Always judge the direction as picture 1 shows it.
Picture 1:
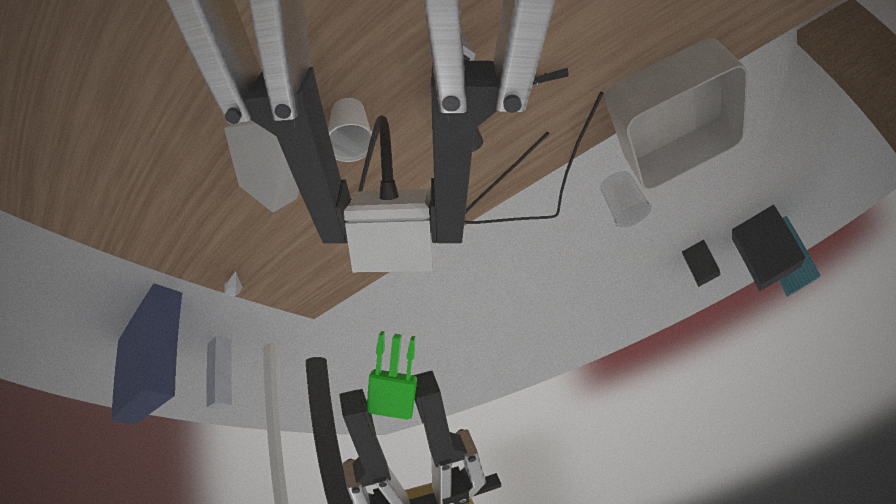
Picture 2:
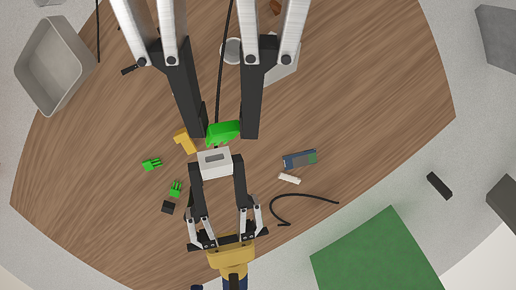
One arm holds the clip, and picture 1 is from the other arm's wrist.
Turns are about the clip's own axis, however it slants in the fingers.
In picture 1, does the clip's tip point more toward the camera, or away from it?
Toward
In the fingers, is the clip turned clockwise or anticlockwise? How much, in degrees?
17.4 deg clockwise
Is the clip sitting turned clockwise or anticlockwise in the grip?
Clockwise
